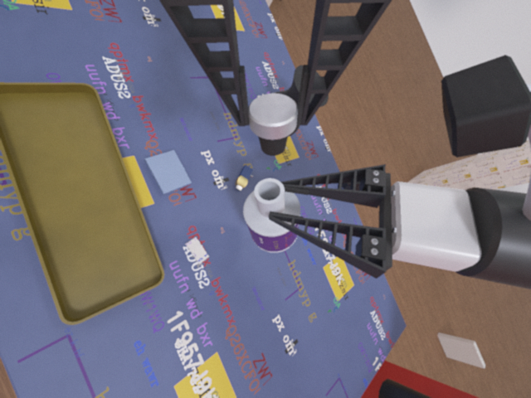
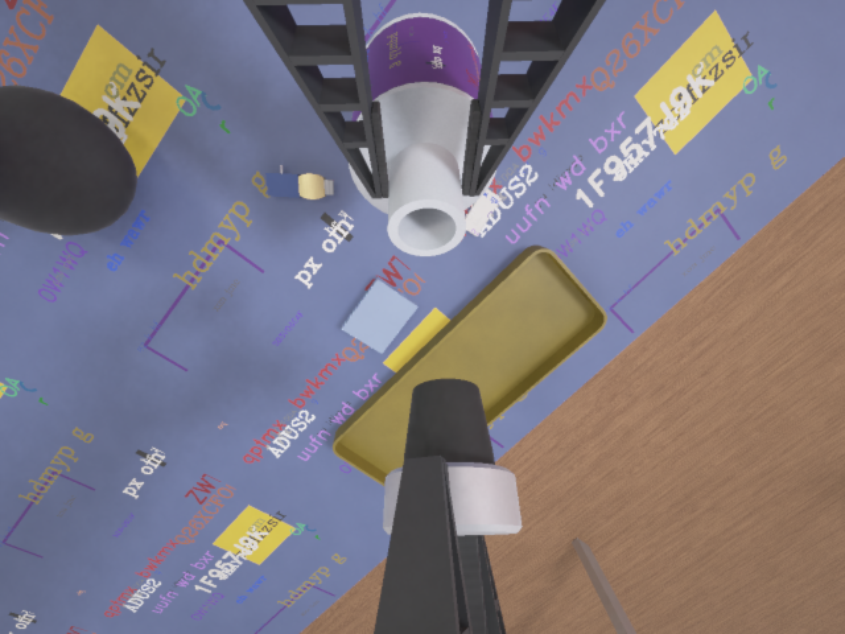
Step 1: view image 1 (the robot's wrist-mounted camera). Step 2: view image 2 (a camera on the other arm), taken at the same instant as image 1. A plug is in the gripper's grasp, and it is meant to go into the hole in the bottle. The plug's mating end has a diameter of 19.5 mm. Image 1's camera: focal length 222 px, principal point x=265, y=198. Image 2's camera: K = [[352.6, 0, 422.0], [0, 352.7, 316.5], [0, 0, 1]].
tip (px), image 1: x=273, y=146
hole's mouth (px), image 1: x=269, y=190
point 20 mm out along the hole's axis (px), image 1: x=267, y=177
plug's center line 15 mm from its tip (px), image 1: x=273, y=128
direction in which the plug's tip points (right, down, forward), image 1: [0.04, 0.51, 0.86]
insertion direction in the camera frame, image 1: [0.08, 0.50, 0.86]
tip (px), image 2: x=445, y=391
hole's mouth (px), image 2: x=426, y=230
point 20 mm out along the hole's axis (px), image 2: x=429, y=276
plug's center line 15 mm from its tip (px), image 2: x=448, y=457
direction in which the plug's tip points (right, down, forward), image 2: [-0.01, -0.84, 0.55]
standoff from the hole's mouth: 60.5 mm
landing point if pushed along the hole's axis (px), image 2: x=434, y=213
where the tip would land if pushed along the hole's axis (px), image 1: x=276, y=194

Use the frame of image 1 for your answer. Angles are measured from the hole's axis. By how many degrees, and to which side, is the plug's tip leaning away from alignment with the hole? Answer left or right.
3 degrees, left

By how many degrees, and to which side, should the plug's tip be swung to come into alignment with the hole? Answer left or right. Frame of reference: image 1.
3 degrees, right

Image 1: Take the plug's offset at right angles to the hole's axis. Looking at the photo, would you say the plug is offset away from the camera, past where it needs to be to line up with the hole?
No

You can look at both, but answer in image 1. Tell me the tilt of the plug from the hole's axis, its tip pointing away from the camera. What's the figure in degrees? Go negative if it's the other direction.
0
